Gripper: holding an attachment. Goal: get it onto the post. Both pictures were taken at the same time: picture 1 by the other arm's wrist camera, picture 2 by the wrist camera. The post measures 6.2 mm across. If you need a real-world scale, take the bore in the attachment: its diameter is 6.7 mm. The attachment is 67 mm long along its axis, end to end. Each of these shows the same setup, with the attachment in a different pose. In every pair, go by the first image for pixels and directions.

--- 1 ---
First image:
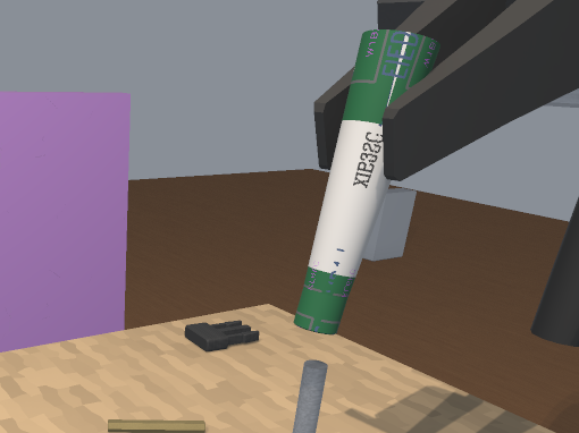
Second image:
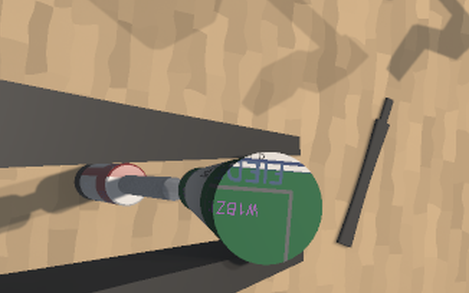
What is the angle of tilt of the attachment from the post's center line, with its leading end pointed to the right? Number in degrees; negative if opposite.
-6.8

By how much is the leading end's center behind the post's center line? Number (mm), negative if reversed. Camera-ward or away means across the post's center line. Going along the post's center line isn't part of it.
-2.6
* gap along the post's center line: 10.9 mm

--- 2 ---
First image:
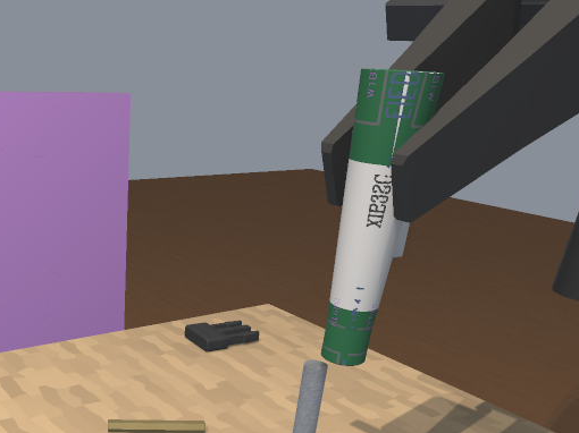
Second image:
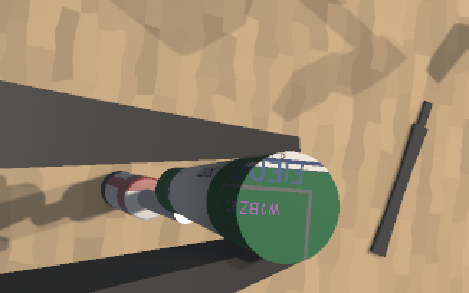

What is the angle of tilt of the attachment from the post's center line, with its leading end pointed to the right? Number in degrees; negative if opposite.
-0.8

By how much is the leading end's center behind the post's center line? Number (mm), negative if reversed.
-0.9
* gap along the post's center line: 3.5 mm

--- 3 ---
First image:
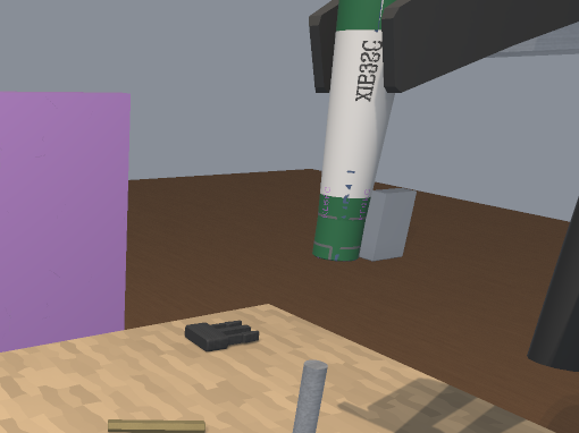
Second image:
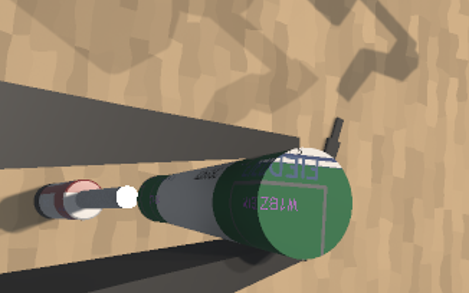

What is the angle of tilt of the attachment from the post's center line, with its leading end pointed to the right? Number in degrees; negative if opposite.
0.6

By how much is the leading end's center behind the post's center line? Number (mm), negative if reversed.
1.5
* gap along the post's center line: 28.9 mm
